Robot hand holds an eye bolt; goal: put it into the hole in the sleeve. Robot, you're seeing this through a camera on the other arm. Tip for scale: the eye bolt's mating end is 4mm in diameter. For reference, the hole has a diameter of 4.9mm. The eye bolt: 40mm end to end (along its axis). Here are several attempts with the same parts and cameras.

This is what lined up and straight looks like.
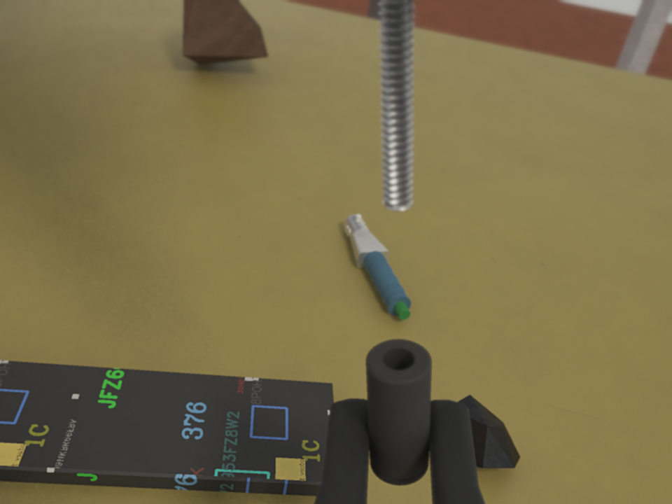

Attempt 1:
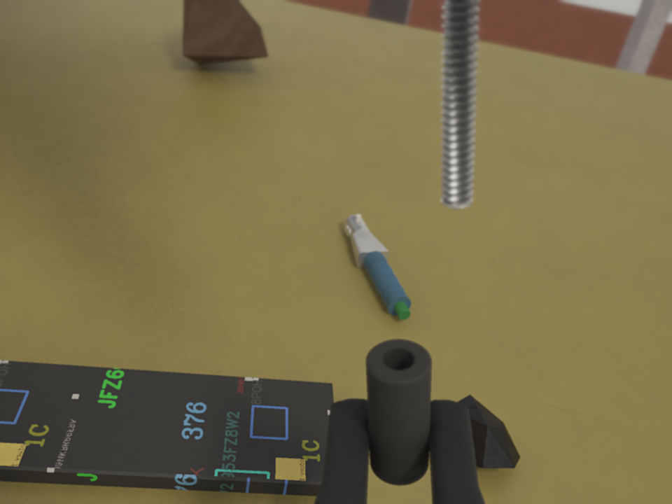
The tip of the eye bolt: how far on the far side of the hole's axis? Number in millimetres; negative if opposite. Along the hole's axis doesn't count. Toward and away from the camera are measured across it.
-2.4
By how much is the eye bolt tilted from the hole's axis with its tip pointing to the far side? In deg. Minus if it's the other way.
-3
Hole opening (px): (398, 358)
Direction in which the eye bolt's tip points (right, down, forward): [0.07, 0.86, 0.50]

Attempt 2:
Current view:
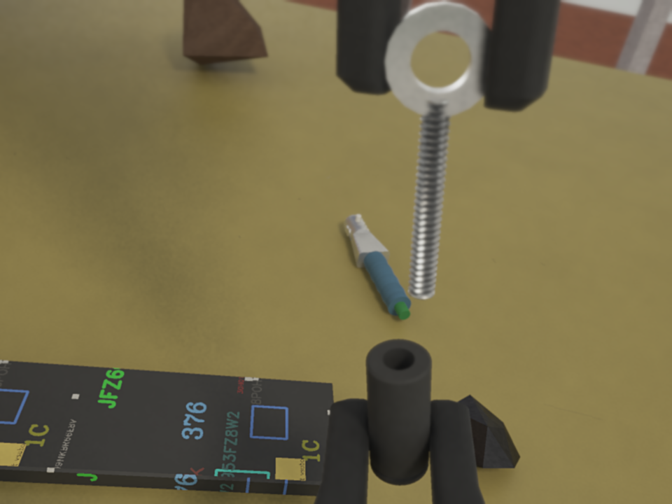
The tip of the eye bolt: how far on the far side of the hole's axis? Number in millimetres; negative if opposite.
3.8
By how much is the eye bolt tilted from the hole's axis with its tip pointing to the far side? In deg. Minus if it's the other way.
-7
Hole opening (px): (398, 358)
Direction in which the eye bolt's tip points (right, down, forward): [-0.01, 0.89, 0.46]

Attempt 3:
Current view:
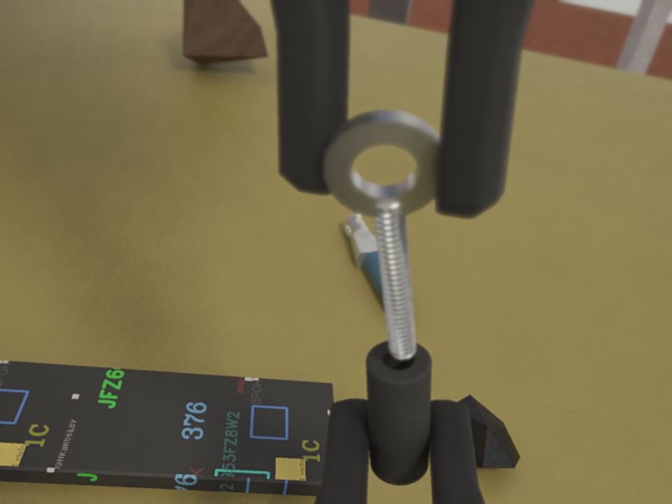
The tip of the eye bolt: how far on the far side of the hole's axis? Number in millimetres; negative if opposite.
-1.0
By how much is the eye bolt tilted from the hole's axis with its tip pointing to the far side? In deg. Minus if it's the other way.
10
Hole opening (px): (398, 358)
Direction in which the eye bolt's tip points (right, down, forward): [0.13, 0.72, 0.69]

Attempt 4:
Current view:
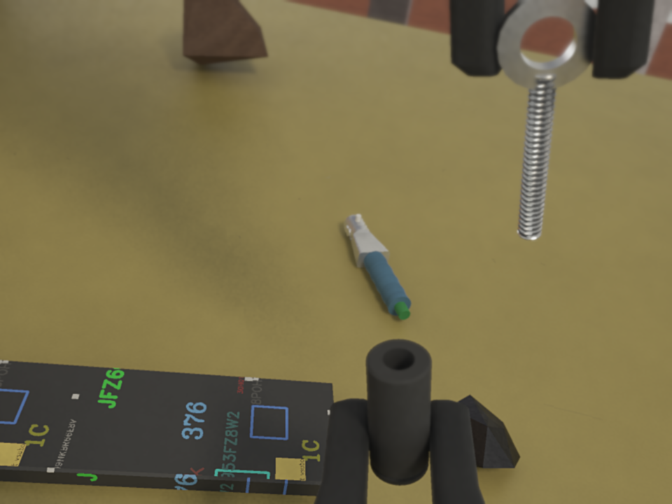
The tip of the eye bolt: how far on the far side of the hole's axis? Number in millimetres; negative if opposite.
24.9
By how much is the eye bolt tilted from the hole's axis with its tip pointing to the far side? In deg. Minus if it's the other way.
6
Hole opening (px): (398, 358)
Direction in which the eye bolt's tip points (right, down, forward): [0.10, 0.77, 0.62]

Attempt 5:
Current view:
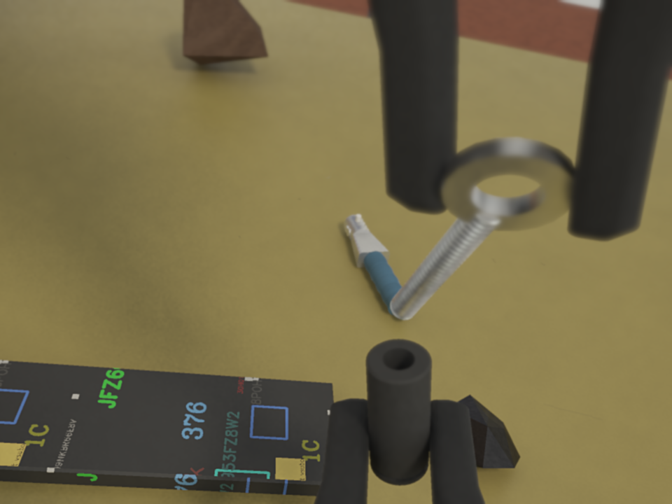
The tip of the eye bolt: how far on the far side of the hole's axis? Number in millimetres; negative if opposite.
2.8
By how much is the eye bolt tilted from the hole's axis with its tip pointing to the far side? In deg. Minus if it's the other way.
28
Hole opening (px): (398, 358)
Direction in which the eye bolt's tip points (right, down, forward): [-0.25, 0.45, 0.86]

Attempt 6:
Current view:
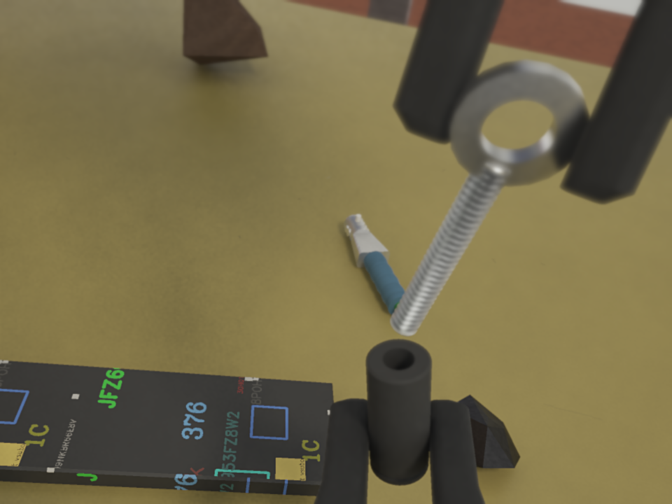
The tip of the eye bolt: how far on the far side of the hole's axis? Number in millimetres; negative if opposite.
-4.9
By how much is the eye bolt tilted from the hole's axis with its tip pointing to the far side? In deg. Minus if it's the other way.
10
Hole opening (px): (398, 358)
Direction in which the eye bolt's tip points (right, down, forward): [-0.28, 0.68, 0.68]

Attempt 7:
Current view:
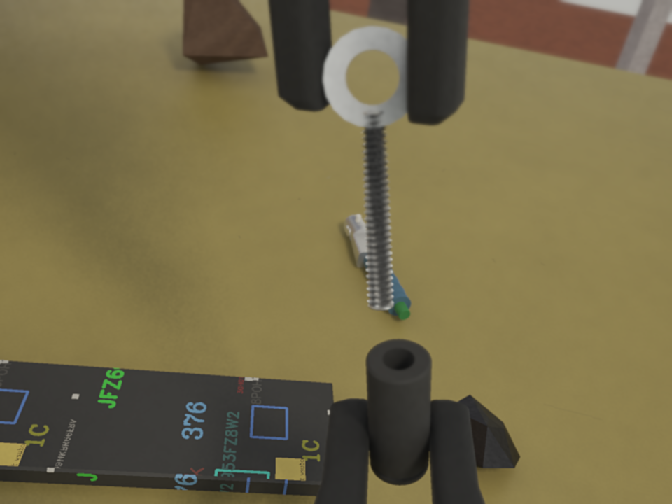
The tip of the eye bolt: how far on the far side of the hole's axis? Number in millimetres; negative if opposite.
4.8
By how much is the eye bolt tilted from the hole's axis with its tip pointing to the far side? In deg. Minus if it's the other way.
-21
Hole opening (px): (398, 358)
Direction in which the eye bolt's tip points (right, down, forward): [0.05, 0.97, 0.22]
